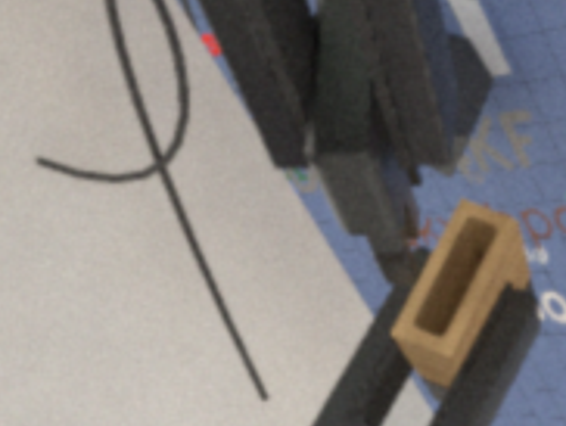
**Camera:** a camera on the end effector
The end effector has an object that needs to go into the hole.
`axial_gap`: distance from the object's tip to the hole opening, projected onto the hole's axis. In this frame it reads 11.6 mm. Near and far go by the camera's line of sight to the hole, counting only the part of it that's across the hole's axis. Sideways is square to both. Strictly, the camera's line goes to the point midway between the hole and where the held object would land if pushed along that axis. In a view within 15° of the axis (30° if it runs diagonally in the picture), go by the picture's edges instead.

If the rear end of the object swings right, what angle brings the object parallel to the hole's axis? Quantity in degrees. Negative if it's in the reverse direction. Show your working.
Tip at (404, 228)
30 mm back along its center line: (363, 115)
If it were straight, that would be at (353, 119)
The difference has a component of 11.0 px right
At about 9.21 px/mm, that's 11.0 / 9.21 = 1.2 mm
Its rear end leans asin(1.2 / 30) = 2° that way, so its tip points left
=> -2
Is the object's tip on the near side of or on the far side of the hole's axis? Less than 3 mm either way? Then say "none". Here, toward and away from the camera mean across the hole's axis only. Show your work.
Tip at (404, 228), hole at (455, 275)
Gap along the axis ≈ 11.6 mm
Pushed straight in, it lands at (419, 260)
Its miss has a component of 28.1 px to the far side
Scale that way ≈ 6.43 px/mm
Offset = 28.1 / 6.43 = 4.4 mm
=> Far side
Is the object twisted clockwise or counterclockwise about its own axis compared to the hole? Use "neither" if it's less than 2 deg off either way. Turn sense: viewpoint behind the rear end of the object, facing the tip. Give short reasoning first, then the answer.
Across its tip, its midline runs from (388, 228) to (420, 228)
Matched to the hole, that would run from (390, 222) to (418, 234)
So it's rolled about 25° counterclockwise
=> Counterclockwise
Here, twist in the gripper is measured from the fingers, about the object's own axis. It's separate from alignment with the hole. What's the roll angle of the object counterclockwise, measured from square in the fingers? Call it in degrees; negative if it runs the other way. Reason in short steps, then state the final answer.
Across its tip, its midline runs from (388, 228) to (420, 228)
Square in the fingers, that would run from (388, 228) to (420, 228)
So it's rolled about 0°
=> 0
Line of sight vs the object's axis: 26 deg
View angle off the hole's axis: 23 deg
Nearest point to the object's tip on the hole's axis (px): (443, 245)
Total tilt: 2 deg
